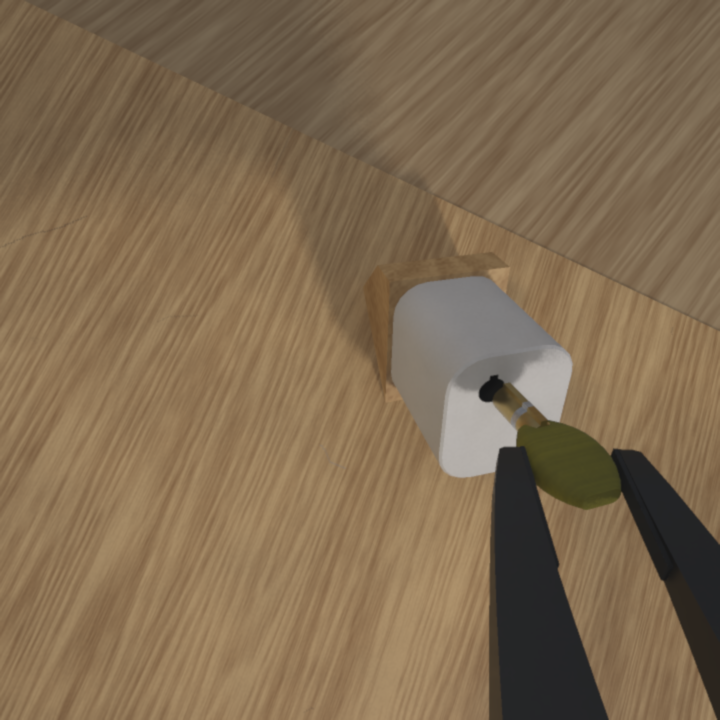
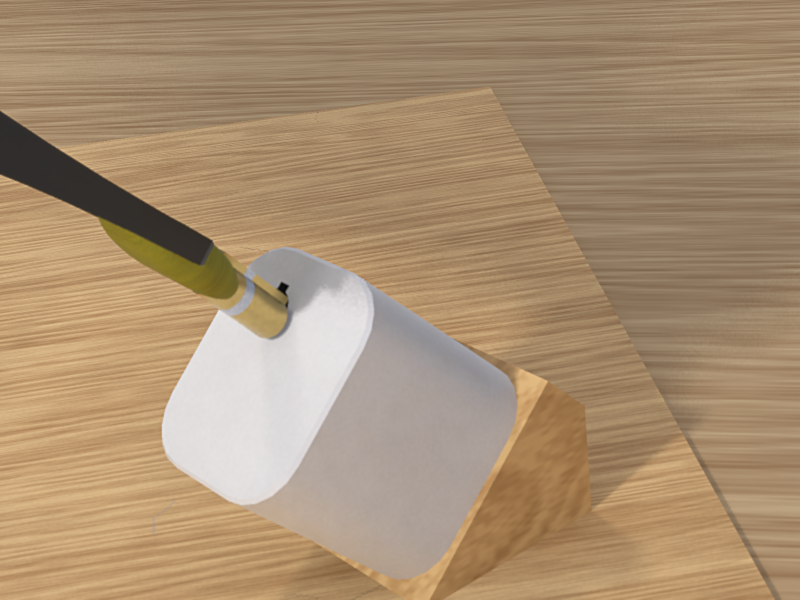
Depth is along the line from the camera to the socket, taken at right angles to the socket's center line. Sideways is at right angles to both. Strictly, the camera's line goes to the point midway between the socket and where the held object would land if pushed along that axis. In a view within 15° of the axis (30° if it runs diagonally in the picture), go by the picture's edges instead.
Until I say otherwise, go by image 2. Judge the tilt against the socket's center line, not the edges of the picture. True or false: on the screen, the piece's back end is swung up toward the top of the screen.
True

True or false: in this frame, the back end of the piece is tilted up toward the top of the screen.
True

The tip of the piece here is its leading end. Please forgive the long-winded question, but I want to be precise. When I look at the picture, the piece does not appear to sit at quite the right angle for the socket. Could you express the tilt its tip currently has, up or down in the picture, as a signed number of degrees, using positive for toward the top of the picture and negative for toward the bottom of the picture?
-3°

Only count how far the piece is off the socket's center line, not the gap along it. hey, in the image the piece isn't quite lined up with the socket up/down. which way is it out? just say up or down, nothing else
down

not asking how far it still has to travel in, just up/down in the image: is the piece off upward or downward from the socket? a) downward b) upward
a

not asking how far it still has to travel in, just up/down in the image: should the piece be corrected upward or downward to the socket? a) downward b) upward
b

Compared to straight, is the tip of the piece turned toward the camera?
No

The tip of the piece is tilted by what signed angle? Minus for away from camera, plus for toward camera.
-2°

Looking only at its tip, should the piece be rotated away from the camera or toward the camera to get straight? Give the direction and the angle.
Toward the camera, 2°

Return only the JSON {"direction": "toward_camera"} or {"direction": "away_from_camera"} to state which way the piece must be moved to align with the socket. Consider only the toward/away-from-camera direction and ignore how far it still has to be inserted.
{"direction": "away_from_camera"}
